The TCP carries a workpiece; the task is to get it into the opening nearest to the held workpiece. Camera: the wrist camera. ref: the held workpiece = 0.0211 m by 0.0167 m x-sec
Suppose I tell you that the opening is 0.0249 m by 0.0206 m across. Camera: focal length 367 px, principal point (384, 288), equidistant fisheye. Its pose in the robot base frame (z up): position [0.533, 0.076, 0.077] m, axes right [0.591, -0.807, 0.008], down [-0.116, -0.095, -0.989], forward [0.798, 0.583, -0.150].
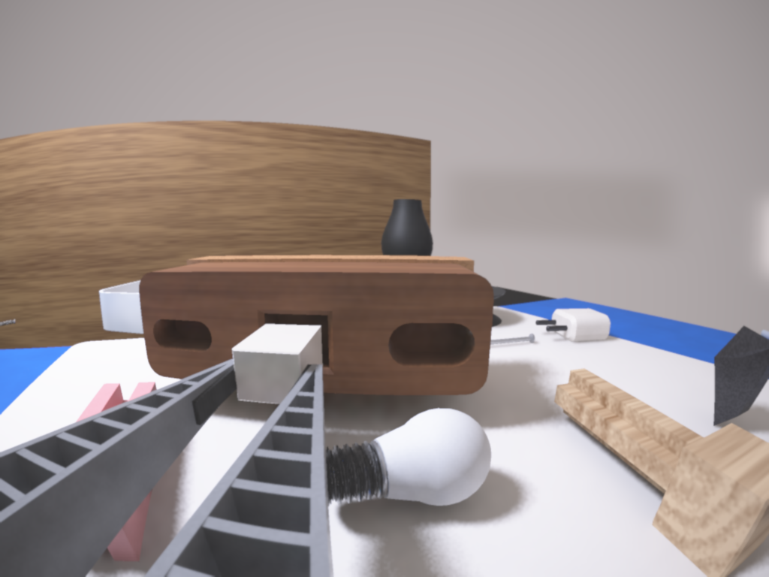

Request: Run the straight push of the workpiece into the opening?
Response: Yes. It's lined up and straight, so guide it straight in.

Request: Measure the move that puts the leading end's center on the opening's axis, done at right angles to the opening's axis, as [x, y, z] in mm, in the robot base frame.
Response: [0.0, 0.0, 1.2]

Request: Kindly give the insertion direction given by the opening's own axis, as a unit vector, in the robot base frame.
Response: [0.83, 0.56, 0.00]

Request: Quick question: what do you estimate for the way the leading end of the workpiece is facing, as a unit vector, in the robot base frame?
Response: [0.82, 0.57, 0.00]

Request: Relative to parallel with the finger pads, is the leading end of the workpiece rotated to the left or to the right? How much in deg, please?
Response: 0°
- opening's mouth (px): (295, 342)
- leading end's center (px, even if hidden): (294, 346)
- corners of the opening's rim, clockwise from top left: (262, 314), (326, 316), (328, 369), (266, 366)
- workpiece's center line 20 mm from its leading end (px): (278, 365)
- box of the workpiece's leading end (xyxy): [267, 324, 321, 367]
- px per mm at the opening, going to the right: 2.6
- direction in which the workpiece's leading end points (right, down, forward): [0.03, -0.15, 0.99]
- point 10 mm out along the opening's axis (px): (287, 350)
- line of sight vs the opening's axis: 23°
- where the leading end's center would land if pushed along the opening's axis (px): (295, 345)
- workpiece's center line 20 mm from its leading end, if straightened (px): (277, 365)
